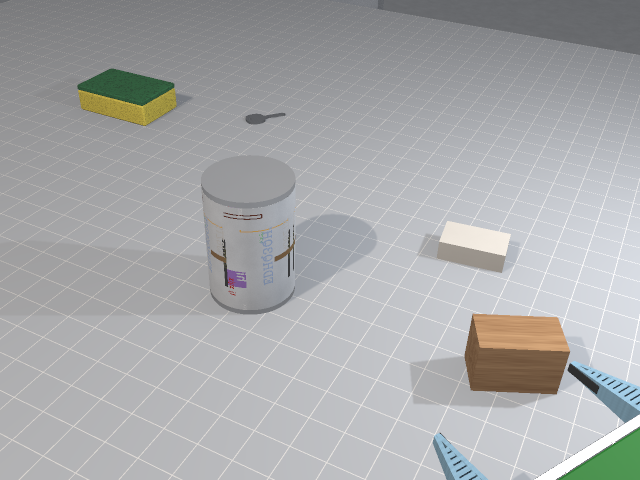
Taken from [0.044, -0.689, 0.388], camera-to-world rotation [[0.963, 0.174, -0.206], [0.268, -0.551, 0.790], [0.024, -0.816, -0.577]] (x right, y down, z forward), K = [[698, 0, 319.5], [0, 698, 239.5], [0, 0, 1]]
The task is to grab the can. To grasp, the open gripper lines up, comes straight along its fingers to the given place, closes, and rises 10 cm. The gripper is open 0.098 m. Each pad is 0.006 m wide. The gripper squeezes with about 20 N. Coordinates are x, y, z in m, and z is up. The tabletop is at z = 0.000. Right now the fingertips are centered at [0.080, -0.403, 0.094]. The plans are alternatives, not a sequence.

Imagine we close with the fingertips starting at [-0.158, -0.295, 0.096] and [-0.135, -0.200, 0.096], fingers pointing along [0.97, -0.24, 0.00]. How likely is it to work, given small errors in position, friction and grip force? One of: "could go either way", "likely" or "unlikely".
could go either way

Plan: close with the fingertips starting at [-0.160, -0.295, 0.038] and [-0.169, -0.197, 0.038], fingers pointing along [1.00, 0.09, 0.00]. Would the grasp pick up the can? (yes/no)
no
